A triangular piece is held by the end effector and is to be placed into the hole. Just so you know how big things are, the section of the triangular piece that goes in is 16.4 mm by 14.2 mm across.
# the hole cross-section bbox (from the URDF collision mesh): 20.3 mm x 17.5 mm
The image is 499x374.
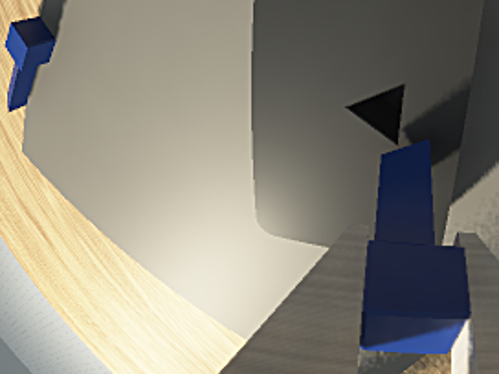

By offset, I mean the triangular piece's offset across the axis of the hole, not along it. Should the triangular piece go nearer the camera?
Yes

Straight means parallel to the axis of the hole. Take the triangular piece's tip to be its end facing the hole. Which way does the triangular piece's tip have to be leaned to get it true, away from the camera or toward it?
Away

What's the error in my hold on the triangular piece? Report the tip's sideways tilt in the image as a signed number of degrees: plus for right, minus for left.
-11°

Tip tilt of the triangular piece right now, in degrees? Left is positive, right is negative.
+11°

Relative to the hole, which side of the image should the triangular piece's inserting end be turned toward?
Right

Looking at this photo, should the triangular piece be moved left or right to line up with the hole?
It should be moved left.
